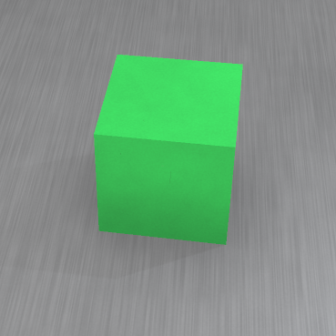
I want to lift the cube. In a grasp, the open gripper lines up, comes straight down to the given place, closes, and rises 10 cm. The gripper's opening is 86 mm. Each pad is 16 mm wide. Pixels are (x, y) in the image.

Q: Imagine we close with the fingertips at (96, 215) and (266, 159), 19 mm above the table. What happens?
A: It's held firmly, and lifts cleanly.
